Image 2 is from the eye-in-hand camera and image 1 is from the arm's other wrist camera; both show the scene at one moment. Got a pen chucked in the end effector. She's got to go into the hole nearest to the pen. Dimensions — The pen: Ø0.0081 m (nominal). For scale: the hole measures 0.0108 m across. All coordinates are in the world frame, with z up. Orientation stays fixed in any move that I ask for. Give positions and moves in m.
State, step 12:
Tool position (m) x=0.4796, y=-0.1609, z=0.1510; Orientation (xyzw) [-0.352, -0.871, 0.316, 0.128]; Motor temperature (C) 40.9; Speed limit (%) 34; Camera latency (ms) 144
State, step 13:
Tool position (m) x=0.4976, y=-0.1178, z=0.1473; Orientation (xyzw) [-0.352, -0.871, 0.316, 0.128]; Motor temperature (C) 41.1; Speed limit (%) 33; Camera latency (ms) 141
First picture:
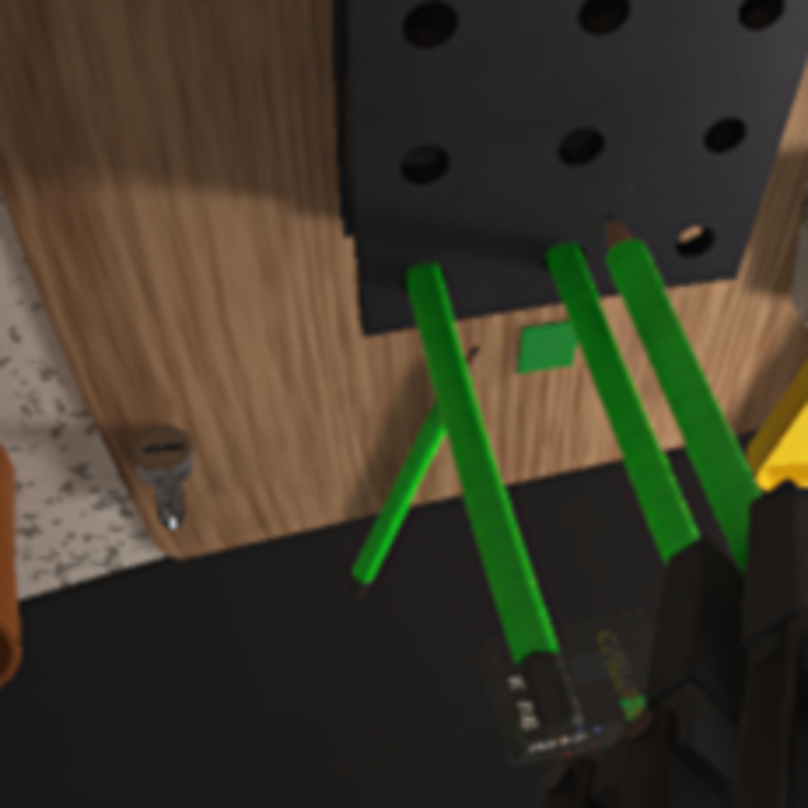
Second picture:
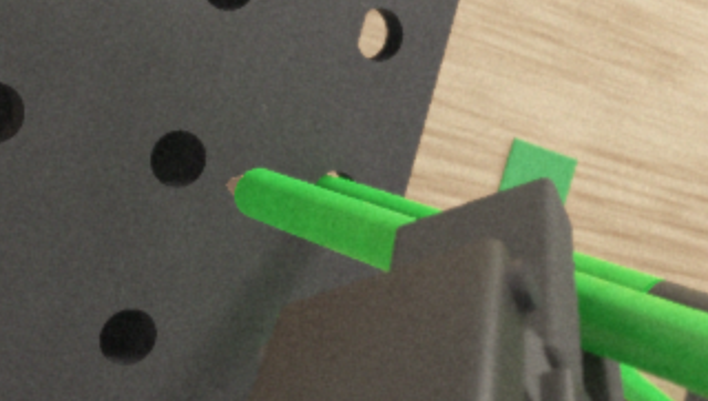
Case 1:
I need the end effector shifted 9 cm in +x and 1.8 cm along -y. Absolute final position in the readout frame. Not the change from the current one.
x=0.5876, y=-0.1358, z=0.1473
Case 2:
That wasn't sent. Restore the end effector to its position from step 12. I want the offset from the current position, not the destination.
x=-0.0180, y=-0.0431, z=0.0037
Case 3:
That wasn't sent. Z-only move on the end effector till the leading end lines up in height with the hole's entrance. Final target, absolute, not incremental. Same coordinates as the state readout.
x=0.4976, y=-0.1178, z=0.1246
